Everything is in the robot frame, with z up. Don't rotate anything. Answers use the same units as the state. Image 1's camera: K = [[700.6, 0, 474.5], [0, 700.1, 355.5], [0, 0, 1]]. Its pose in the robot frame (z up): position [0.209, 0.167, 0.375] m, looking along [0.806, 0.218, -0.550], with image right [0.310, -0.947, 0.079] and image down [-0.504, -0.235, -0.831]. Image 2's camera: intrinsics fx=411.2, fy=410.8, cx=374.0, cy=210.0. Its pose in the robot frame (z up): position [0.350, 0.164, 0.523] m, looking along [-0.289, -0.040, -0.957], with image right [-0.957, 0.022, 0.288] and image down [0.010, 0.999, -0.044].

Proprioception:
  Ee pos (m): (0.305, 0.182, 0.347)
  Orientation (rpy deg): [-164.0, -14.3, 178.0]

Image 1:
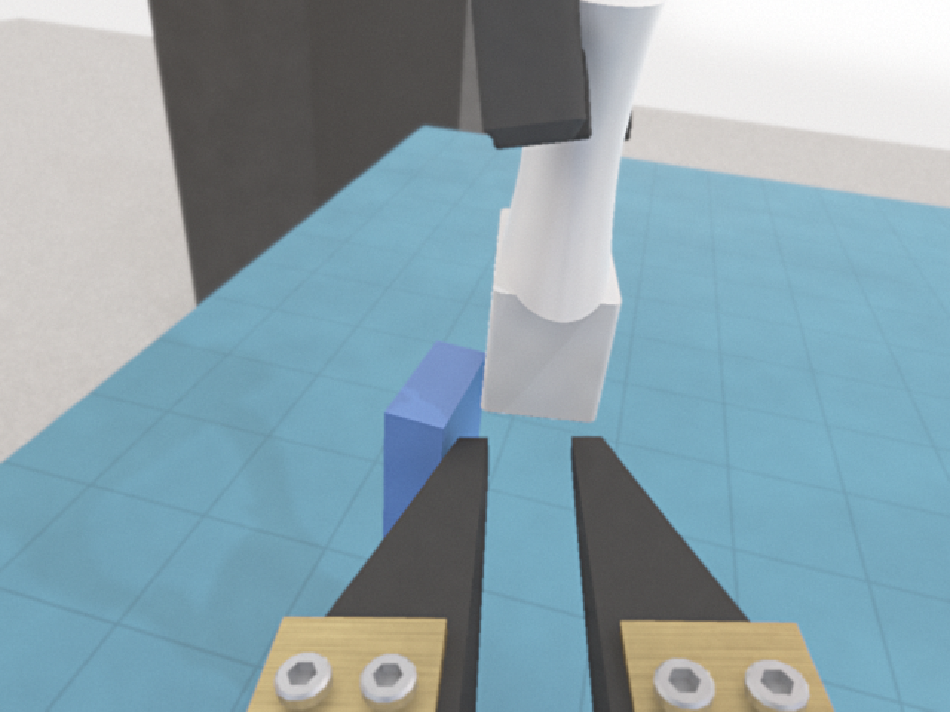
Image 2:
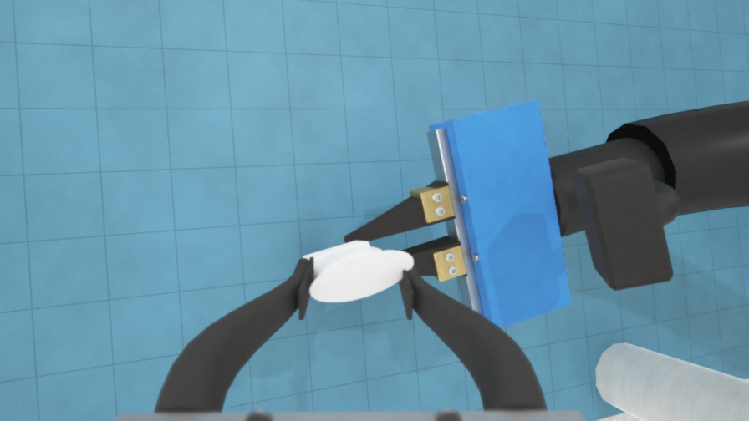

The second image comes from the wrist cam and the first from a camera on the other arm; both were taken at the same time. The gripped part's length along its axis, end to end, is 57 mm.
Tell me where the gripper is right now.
(0.305, 0.182, 0.347)

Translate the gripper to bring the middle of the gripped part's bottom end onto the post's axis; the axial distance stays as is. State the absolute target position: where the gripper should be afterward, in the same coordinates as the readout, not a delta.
(0.297, 0.197, 0.347)

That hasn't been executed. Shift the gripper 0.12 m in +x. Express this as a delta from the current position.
(0.120, 0.000, 0.000)
